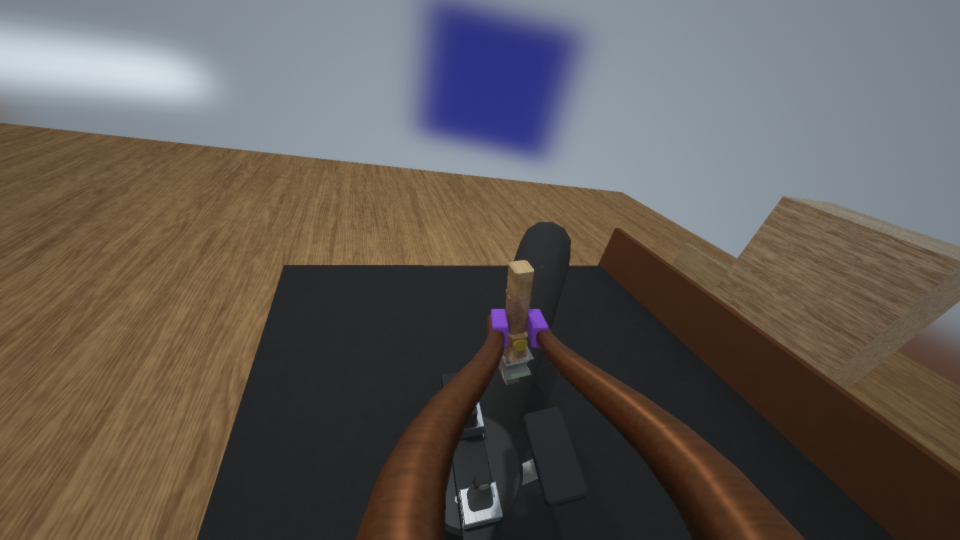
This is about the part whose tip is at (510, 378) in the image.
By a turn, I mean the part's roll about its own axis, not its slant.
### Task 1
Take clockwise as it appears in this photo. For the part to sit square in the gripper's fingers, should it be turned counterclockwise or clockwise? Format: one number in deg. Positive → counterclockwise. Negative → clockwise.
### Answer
-16
